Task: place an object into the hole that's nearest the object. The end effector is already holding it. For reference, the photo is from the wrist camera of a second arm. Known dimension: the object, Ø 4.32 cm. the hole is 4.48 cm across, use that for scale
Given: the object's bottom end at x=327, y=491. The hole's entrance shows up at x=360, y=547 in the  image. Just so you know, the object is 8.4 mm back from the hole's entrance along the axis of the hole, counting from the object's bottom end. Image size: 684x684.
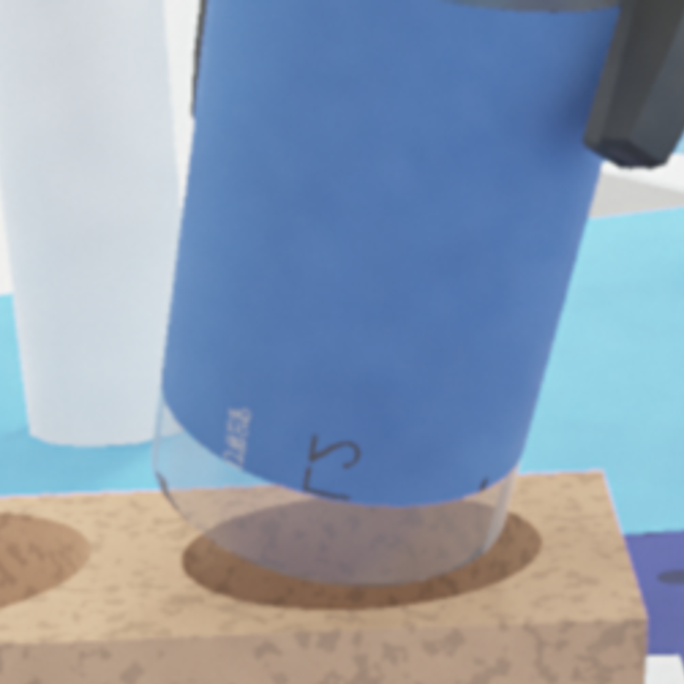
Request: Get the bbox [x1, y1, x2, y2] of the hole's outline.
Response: [181, 493, 541, 610]
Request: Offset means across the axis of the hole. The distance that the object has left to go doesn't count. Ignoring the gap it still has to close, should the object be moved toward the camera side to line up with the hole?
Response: No
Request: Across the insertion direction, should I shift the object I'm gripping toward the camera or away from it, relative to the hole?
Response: I should shift it away from the camera.
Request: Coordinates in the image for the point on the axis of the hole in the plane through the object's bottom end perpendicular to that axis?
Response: x=357, y=481
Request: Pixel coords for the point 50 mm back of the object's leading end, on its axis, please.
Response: x=409, y=81
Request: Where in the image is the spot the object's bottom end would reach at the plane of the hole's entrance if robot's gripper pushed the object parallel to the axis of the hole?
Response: x=330, y=558
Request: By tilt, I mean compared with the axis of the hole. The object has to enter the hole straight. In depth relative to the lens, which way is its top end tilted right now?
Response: Toward the lens
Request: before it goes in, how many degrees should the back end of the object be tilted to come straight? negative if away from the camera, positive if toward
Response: -15°
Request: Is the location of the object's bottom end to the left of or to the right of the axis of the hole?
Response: left
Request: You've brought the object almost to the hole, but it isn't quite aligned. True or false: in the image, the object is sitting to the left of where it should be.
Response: True
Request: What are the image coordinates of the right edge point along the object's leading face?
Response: x=484, y=513
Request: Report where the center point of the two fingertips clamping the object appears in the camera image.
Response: x=405, y=146
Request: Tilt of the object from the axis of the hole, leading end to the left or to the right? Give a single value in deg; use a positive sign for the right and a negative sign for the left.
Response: -13
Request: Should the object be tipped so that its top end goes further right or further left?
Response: left
